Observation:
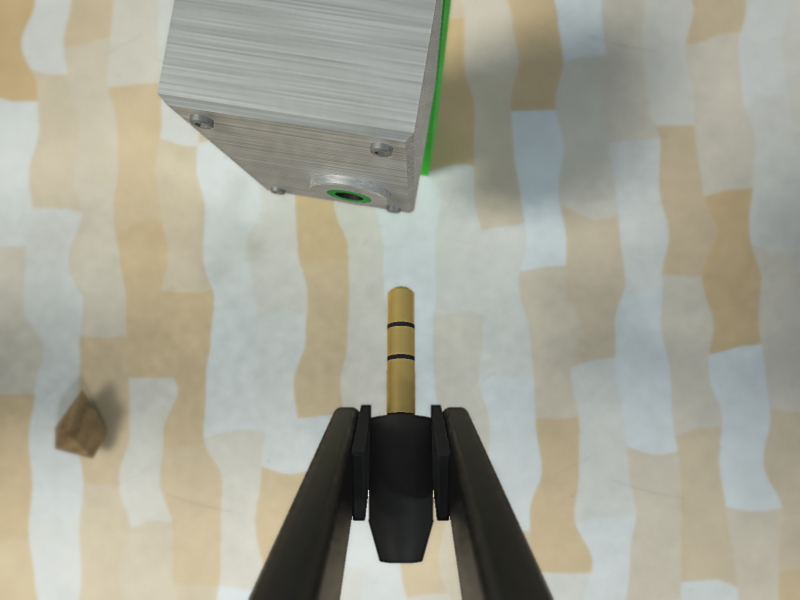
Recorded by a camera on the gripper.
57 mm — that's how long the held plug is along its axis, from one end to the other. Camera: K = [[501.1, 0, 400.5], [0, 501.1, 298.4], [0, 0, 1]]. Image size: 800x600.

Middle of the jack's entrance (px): (349, 196)
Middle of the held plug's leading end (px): (400, 289)
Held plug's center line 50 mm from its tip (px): (400, 520)
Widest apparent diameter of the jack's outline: 29 px
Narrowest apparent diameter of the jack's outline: 6 px
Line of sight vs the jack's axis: 78 degrees
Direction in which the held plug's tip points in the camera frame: [0.00, -0.93, 0.36]
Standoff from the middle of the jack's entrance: 20.3 mm
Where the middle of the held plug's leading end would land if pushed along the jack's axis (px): (415, 205)
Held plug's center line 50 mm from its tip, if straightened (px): (365, 500)
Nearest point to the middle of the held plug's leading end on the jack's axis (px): (335, 279)
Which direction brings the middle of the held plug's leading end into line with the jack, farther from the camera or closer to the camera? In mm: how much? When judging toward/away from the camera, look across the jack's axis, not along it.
Farther, 2.8 mm
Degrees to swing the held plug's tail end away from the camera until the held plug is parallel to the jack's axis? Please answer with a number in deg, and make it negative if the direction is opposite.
20
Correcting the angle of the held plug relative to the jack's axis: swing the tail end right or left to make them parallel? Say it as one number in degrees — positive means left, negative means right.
7
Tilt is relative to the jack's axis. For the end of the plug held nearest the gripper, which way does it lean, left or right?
right
